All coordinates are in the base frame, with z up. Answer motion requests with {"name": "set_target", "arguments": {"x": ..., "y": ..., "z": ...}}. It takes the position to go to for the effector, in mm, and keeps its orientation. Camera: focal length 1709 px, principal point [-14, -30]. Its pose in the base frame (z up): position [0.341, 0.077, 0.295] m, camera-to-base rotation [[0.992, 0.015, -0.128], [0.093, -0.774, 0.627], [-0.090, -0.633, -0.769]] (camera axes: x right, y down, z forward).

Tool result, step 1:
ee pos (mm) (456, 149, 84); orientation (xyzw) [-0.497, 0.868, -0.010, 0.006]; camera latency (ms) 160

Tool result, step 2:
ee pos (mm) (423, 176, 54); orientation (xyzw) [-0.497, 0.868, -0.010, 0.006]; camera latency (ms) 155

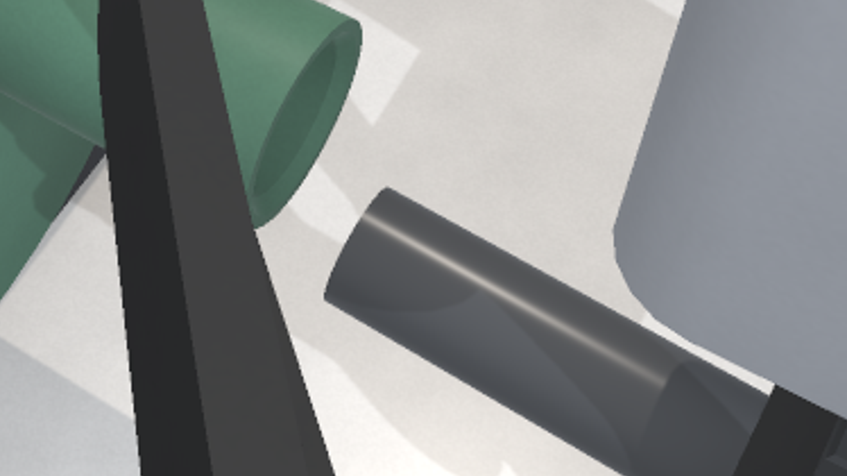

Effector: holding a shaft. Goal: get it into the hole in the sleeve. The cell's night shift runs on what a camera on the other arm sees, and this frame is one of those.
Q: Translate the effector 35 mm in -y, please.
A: {"name": "set_target", "arguments": {"x": 423, "y": 141, "z": 54}}
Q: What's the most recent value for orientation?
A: [-0.497, 0.868, -0.010, 0.006]
